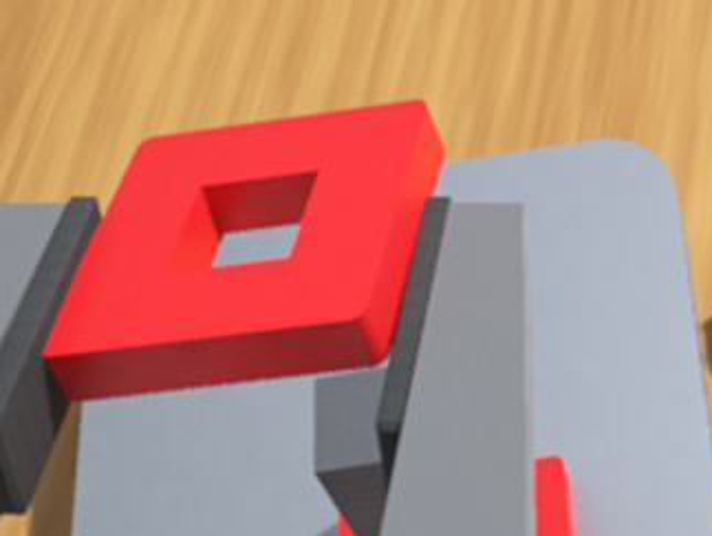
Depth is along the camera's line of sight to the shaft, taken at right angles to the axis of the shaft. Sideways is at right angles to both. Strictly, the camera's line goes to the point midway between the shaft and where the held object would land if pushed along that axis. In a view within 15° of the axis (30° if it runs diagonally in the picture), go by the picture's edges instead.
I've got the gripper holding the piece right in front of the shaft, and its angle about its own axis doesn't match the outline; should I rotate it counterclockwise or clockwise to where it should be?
Rotate it 8° counterclockwise.
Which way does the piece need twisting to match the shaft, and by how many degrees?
Counterclockwise, 8°
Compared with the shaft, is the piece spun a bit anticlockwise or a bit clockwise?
clockwise
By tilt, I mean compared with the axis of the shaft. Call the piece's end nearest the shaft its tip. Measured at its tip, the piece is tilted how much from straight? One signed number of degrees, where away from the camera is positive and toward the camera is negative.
-19°
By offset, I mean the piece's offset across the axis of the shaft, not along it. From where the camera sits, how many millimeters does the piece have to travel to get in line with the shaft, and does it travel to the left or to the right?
1.1 mm, to the right
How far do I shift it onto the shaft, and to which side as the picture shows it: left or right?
1.1 mm to the right
